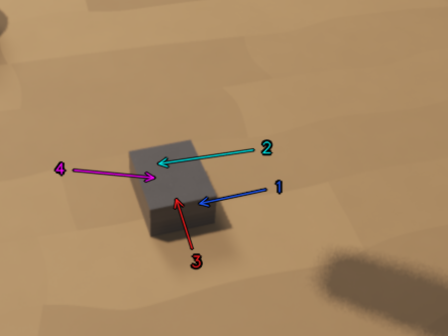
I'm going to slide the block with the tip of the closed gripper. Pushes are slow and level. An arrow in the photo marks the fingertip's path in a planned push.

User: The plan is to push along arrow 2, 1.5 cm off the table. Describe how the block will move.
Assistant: It slides, and turns counterclockwise by about 55° (seen from above).

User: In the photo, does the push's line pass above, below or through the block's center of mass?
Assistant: Above it

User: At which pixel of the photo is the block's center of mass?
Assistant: (171, 186)

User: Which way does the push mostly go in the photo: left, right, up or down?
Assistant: left

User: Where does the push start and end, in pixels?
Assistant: From (253, 150) to (159, 163)
